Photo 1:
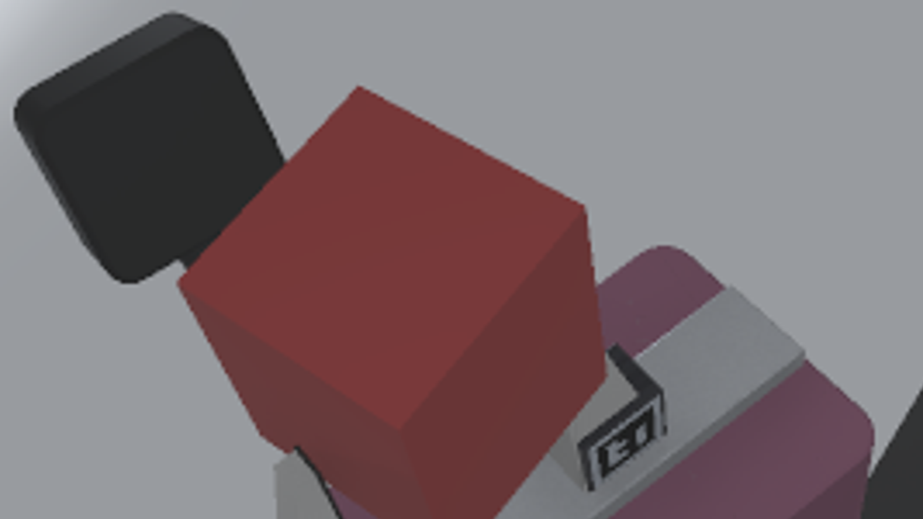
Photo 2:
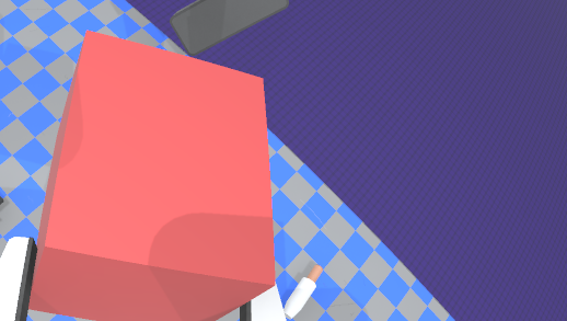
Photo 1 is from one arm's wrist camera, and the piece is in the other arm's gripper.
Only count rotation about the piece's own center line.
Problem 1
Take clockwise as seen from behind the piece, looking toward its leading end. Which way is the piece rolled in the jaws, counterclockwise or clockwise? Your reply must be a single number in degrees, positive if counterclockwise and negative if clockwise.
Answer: -14

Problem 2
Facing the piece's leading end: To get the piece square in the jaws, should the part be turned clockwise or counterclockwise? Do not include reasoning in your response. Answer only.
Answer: Clockwise

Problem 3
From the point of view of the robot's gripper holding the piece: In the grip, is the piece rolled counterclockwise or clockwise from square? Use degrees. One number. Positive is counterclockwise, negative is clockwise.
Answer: -14
